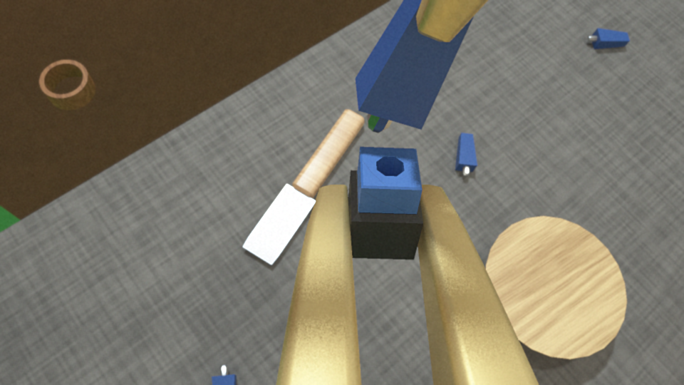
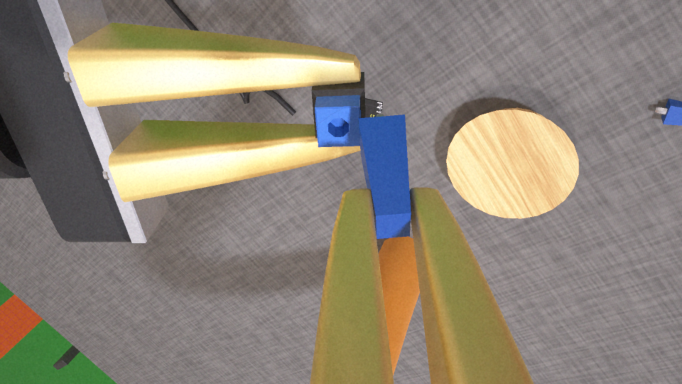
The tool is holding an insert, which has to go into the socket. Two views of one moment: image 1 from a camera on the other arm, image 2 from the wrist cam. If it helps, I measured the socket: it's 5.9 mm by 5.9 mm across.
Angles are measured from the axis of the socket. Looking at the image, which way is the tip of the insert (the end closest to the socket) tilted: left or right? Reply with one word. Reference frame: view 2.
left
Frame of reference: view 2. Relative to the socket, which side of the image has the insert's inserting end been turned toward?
Left
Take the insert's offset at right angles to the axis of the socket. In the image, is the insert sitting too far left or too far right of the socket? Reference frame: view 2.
Right
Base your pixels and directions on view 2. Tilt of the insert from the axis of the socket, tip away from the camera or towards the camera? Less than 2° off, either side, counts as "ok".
Towards
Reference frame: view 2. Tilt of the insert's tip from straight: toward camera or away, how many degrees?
Toward, 18°
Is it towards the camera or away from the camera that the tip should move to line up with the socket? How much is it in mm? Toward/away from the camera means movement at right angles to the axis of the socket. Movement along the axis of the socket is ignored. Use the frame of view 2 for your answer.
3 mm away
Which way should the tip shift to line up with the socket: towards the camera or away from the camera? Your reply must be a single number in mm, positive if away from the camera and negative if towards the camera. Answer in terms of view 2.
3
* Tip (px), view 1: (374, 127)
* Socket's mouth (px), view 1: (390, 166)
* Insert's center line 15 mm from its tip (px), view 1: (403, 73)
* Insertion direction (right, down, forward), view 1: [-0.05, 0.68, 0.73]
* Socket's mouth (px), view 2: (338, 127)
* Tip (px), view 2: (379, 118)
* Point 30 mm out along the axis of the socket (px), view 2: (334, 184)
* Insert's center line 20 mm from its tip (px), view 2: (386, 172)
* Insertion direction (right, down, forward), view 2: [0.03, -0.55, 0.84]
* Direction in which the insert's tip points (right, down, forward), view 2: [-0.04, -0.78, 0.62]
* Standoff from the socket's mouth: 1 mm
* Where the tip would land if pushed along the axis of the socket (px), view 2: (379, 117)
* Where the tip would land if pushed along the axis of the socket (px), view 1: (374, 129)
